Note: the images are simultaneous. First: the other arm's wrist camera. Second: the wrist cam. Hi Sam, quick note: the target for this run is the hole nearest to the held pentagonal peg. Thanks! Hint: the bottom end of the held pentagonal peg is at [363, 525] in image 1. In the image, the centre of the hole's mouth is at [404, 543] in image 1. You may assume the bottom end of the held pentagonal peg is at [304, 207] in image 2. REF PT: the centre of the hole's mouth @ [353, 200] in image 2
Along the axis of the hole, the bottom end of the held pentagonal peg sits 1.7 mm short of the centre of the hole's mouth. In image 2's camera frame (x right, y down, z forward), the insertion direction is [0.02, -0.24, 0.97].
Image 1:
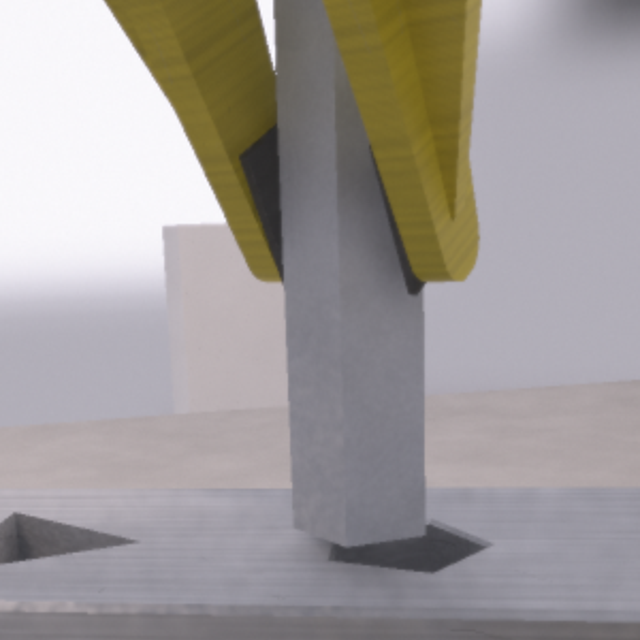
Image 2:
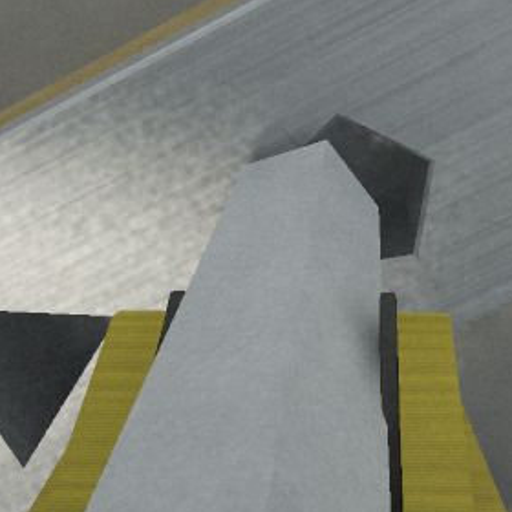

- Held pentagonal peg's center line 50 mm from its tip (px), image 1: [354, 142]
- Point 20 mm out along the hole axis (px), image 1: [402, 396]
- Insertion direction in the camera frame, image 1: [0.04, 0.97, 0.24]
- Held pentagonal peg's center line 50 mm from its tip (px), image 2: [256, 447]
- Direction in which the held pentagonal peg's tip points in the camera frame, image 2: [0.02, -0.24, 0.97]
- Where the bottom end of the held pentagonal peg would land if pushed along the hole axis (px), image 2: [305, 202]
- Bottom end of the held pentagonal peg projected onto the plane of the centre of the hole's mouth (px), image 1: [363, 537]
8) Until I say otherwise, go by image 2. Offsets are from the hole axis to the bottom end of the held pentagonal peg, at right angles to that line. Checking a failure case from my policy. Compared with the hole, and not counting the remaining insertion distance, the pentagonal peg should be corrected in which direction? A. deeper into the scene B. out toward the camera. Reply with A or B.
B
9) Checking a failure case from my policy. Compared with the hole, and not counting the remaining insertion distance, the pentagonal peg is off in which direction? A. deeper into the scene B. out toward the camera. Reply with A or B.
A
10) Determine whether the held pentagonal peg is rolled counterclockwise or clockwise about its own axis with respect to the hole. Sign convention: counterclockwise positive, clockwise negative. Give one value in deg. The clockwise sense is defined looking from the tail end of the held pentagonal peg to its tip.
-28
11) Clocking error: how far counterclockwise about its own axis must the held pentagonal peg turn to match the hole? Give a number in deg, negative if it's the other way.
28
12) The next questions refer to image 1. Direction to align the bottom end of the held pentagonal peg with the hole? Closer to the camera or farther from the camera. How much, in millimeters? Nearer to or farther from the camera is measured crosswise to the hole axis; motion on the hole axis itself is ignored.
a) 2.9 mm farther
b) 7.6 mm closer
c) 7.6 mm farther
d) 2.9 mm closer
d
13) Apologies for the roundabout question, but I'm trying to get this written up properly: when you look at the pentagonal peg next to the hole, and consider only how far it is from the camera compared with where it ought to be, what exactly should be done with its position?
Move it closer to the camera
